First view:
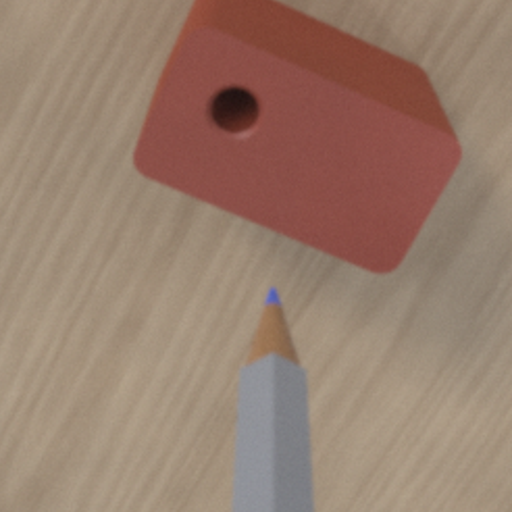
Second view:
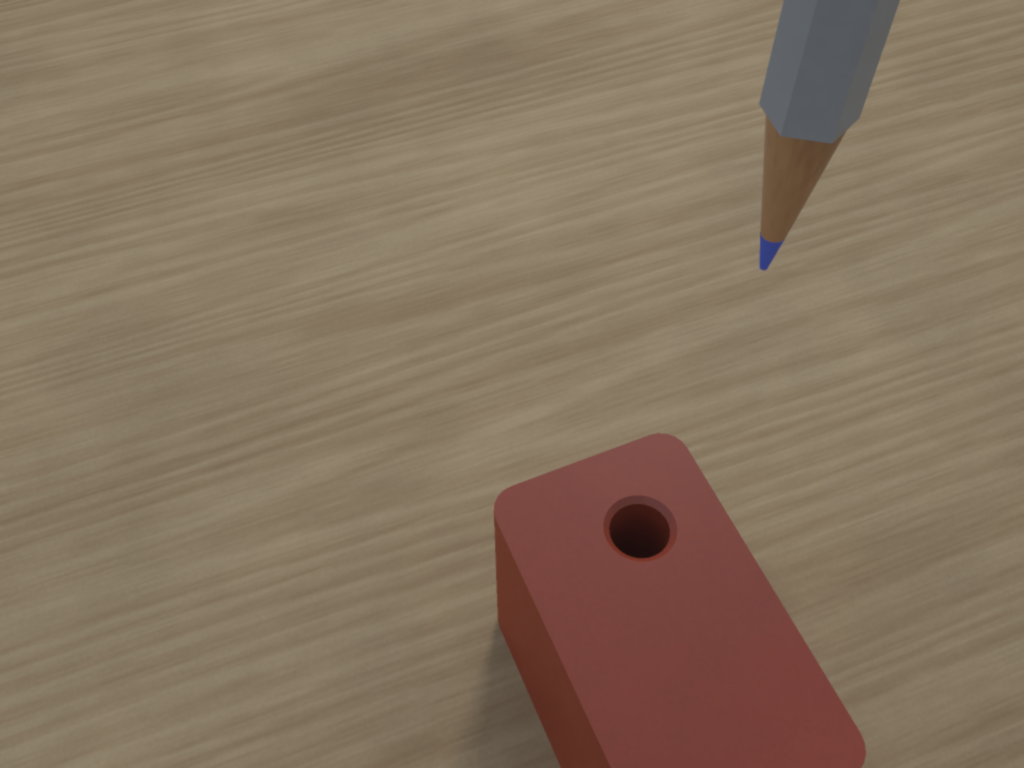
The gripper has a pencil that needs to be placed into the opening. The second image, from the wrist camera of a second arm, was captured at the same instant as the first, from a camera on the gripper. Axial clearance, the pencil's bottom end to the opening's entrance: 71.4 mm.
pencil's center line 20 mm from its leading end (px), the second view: (804,124)
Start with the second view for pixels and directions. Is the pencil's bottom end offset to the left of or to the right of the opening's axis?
right
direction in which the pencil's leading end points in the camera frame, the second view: [0.00, 0.57, 0.82]
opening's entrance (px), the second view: (640,527)
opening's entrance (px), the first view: (234,112)
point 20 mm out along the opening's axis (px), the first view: (231,149)
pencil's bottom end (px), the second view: (763,267)
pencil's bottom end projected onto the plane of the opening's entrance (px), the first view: (273,110)
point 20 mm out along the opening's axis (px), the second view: (653,467)
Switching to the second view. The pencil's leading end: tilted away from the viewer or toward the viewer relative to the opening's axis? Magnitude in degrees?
0°
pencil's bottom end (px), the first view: (272,290)
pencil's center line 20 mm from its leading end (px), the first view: (272,377)
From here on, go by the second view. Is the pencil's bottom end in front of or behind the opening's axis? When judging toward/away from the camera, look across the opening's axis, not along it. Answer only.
in front
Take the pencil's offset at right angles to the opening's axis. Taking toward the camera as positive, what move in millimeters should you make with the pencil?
-3.1 mm
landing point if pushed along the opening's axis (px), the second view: (679,555)
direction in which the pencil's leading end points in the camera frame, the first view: [0.00, -0.33, 0.94]
